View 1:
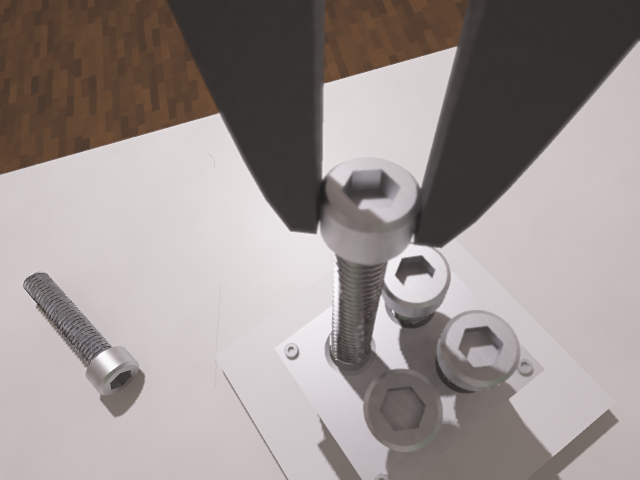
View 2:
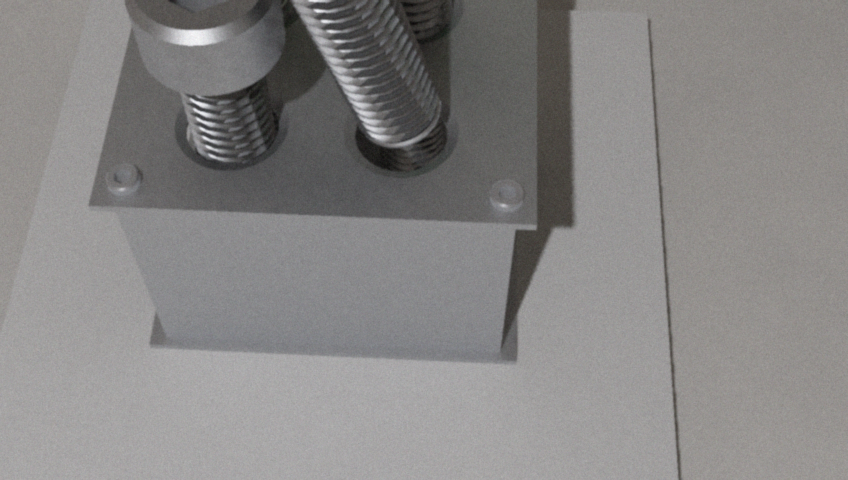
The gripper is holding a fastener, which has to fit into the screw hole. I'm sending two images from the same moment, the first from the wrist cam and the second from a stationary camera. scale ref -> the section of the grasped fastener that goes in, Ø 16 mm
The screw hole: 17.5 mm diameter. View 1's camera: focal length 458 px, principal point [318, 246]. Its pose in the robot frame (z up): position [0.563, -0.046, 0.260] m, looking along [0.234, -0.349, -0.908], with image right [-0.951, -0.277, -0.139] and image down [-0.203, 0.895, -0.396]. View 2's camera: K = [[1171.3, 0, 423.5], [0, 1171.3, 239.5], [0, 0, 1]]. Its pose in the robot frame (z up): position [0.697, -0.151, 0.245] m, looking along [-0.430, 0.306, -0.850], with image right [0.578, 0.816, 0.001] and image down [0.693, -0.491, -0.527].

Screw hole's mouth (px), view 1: [350, 349]
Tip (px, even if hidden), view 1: [349, 347]
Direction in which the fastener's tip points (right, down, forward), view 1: [0.00, 0.59, 0.81]
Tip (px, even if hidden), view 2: [400, 113]
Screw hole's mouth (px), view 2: [401, 130]
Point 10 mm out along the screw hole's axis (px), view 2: [400, 97]
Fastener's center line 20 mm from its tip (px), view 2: [370, 50]
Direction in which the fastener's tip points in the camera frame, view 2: [0.24, 0.44, 0.87]
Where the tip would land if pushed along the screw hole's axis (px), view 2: [401, 129]
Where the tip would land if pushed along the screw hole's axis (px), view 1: [350, 349]
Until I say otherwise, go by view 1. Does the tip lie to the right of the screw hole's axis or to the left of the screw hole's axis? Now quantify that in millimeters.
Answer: 0.2 mm right
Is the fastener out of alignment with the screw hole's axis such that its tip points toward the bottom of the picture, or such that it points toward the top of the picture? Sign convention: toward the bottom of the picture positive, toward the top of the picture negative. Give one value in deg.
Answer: 12
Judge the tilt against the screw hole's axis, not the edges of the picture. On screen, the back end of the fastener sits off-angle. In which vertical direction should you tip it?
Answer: Down
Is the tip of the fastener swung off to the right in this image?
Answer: No.
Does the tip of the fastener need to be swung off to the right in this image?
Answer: Yes.
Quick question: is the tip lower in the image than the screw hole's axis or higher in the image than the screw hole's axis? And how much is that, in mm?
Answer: 0.2 mm lower
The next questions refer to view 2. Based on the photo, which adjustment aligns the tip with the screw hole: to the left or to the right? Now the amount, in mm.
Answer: 0.0 mm
